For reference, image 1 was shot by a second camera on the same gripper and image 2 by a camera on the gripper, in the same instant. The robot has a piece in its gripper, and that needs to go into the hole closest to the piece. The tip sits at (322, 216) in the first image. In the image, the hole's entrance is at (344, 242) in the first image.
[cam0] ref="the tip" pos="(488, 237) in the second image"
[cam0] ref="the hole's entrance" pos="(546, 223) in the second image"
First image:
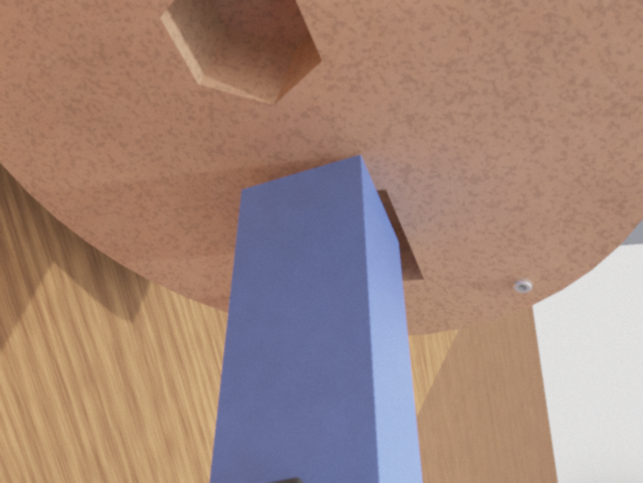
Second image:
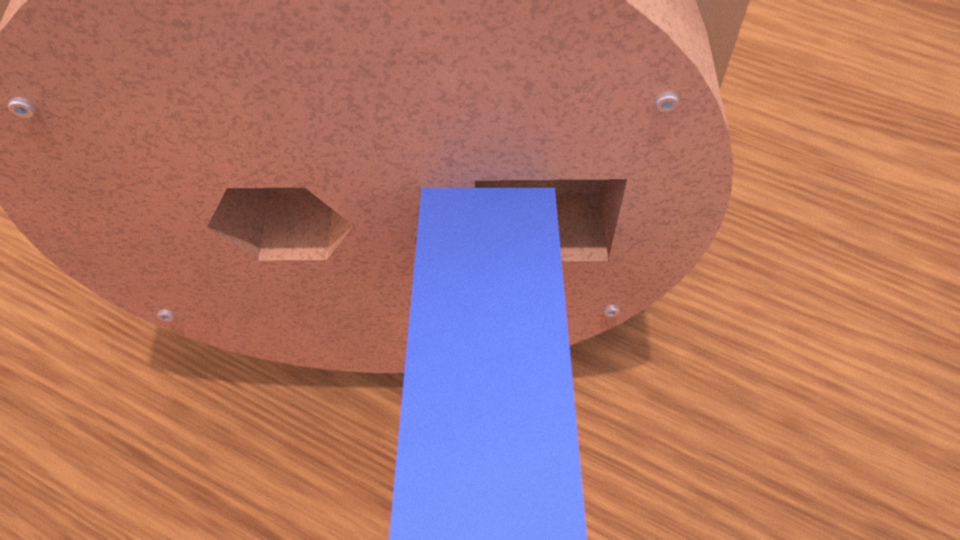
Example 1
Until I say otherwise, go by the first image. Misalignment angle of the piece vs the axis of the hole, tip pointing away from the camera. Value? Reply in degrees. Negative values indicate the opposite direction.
+8
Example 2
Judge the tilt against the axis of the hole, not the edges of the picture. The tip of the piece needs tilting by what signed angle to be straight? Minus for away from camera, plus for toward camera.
+8°
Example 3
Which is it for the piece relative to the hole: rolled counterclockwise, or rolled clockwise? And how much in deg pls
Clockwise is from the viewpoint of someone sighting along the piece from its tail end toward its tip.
0°
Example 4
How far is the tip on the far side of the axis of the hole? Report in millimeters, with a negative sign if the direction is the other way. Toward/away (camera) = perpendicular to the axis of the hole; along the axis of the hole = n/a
-11.0
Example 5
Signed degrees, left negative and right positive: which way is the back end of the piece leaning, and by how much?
+11°
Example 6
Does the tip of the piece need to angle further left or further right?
Further right
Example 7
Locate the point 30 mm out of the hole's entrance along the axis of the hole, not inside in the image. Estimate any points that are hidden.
(316, 347)
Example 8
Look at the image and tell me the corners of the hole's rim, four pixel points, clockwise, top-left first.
(260, 203), (386, 189), (424, 279), (308, 286)
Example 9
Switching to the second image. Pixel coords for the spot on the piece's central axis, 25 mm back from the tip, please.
(488, 324)
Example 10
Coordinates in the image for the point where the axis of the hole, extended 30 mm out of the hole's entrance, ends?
(553, 347)
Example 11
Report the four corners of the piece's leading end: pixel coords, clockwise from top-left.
(421, 188), (554, 188), (548, 281), (428, 281)
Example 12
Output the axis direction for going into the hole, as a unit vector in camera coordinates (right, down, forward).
[-0.01, -0.85, 0.53]
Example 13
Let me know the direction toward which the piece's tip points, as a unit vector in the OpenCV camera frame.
[0.00, -0.70, 0.72]
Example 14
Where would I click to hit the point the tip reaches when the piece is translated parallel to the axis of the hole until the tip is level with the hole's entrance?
(488, 223)
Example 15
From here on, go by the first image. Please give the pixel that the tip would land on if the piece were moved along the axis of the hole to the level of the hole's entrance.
(325, 205)
